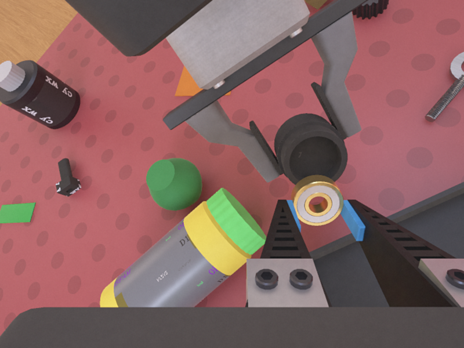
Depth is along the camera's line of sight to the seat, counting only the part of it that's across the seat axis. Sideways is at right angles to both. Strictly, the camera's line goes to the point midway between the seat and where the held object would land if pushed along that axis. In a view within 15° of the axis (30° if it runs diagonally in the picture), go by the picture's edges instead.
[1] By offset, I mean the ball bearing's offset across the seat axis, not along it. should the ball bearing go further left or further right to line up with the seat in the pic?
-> further right
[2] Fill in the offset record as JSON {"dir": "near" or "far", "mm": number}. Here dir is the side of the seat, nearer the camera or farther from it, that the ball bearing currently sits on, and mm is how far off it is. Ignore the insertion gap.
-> {"dir": "far", "mm": 14.9}
